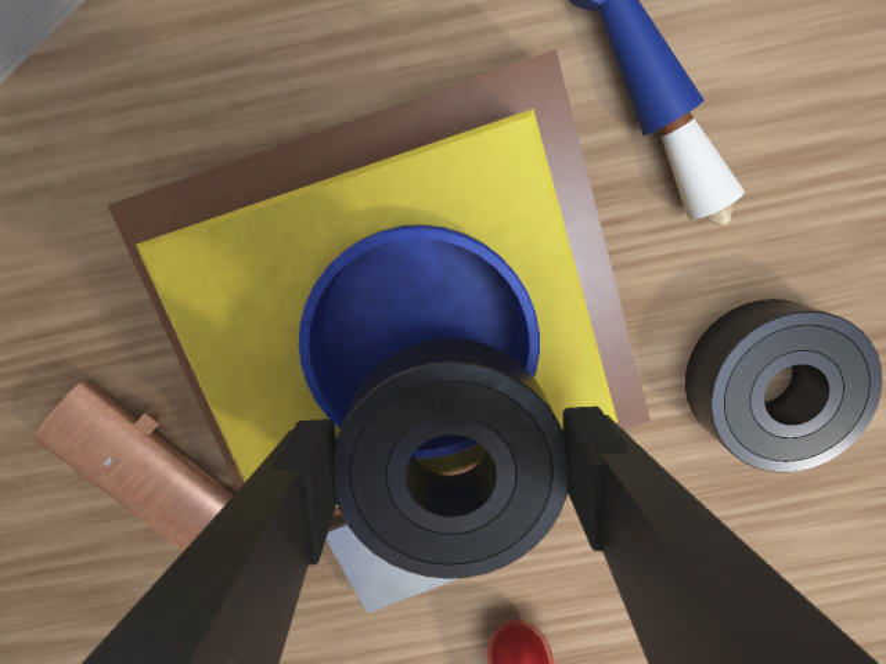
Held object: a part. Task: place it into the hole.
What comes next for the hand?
Move the part 5.9 mm to the left and 18.1 mm toward the viewer. Then push it straight in.
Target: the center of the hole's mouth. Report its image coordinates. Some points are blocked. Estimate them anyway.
(419, 349)
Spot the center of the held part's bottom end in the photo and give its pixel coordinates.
(449, 439)
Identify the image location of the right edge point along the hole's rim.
(529, 350)
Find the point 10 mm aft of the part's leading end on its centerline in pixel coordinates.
(450, 463)
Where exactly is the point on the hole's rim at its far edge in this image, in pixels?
(419, 450)
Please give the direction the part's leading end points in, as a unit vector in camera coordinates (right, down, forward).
[-0.01, -0.25, 0.97]
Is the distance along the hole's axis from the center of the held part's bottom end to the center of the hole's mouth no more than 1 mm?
Yes
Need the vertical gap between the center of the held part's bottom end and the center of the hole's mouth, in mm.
0.2 mm
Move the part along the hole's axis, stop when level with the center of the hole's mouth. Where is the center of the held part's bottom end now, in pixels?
(449, 438)
